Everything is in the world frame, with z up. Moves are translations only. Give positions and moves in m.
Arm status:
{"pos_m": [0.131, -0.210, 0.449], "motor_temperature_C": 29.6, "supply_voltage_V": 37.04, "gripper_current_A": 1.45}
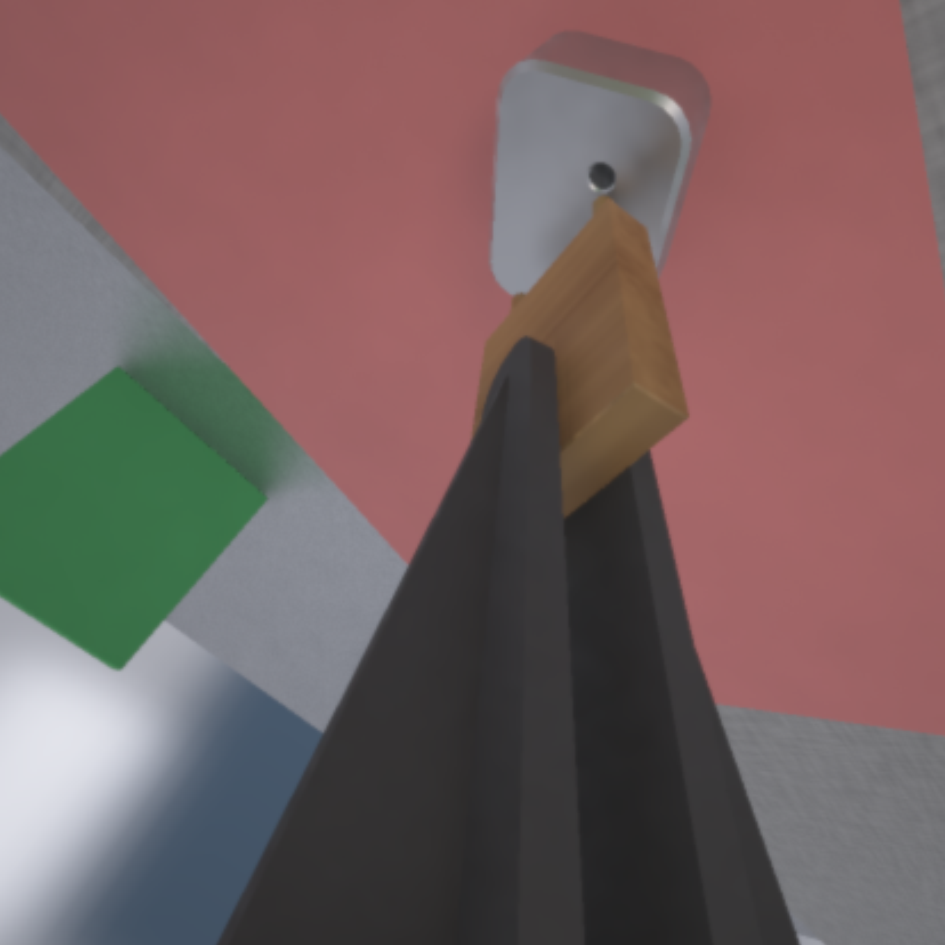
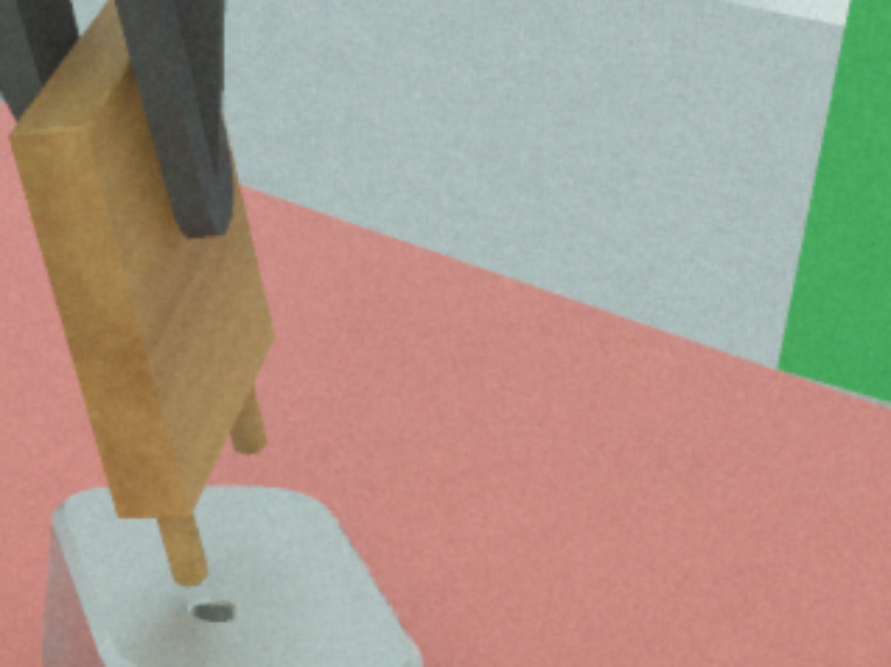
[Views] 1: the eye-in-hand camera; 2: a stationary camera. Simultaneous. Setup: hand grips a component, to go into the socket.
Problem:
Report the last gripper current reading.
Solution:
1.45 A
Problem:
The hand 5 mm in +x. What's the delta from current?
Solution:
[0.005, 0.000, 0.000]
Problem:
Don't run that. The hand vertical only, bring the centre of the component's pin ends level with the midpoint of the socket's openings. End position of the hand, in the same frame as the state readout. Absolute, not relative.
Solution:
[0.131, -0.210, 0.443]
